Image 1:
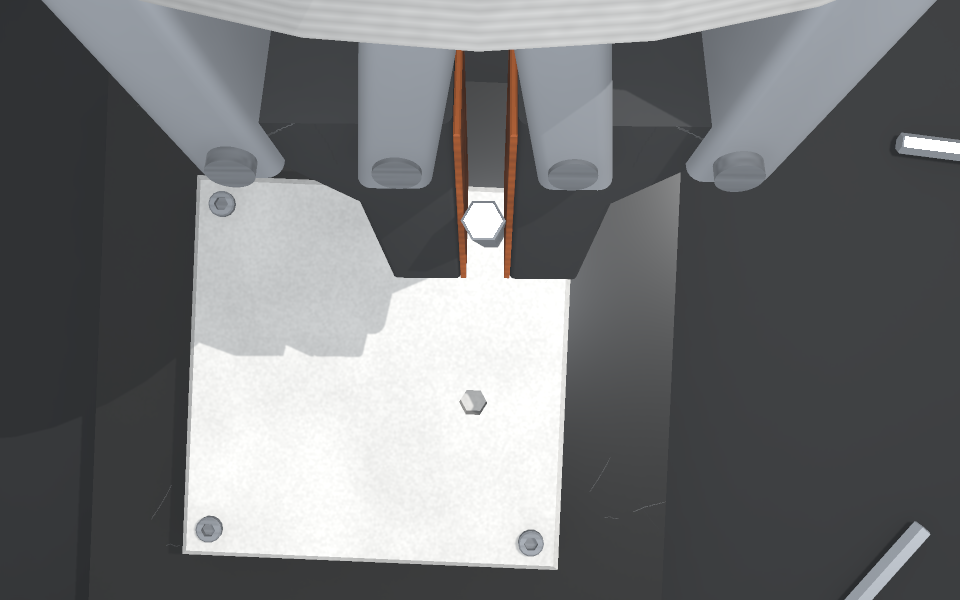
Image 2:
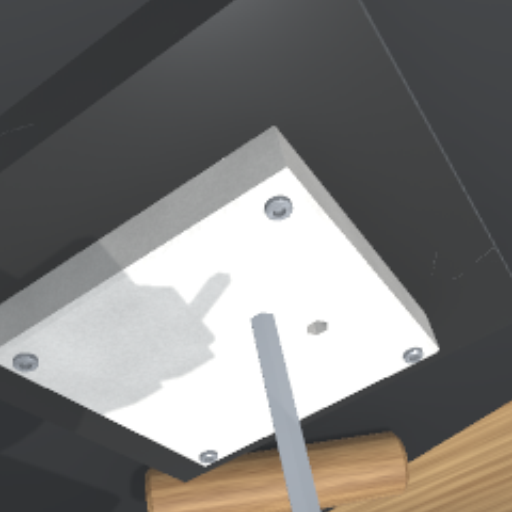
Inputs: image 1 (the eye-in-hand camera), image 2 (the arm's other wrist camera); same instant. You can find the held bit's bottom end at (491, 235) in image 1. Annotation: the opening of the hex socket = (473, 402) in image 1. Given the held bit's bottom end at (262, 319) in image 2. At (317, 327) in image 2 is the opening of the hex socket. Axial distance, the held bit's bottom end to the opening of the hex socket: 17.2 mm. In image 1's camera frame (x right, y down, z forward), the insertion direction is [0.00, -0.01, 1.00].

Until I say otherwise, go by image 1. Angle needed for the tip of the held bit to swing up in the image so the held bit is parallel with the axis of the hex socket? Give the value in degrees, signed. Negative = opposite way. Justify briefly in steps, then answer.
Tip at (491, 235)
50 mm back along its center line: (485, 225)
If it were straight, that would be at (492, 215)
The difference has a component of 10.2 px down in the image
At about 8.42 px/mm, that's 10.2 / 8.42 = 1.2 mm
Its rear end leans asin(1.2 / 50) = 1° that way, so its tip points up in the image
Final answer: -1
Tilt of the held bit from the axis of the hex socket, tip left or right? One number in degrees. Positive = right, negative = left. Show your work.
Tip at (491, 235)
50 mm back along its center line: (485, 225)
If it were straight, that would be at (492, 215)
The difference has a component of 6.5 px left
At about 8.41 px/mm, that's 6.5 / 8.41 = 0.8 mm
Its rear end leans asin(0.8 / 50) = 1° that way, so its tip points right
Final answer: 1
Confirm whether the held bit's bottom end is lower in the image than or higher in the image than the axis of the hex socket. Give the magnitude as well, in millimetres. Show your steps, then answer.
Tip at (491, 235), hex socket at (473, 402)
Gap along the axis ≈ 17.2 mm
Pushed straight in, it lands at (491, 240)
Its miss has a component of 162.2 px up in the image
Scale that way ≈ 5.2 px/mm
Offset = 162.2 / 5.2 = 31.2 mm
Final answer: 31.2 mm higher
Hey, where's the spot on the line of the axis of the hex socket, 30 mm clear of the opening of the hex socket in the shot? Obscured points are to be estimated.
(470, 427)
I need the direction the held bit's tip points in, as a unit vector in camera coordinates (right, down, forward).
[0.02, -0.04, 1.00]
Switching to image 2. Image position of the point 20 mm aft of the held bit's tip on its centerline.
(285, 418)
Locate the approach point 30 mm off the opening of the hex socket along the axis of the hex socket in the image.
(351, 446)
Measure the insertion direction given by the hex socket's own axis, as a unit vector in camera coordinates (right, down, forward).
[-0.21, -0.80, 0.56]
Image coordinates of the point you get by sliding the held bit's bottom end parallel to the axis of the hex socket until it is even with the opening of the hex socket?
(245, 248)
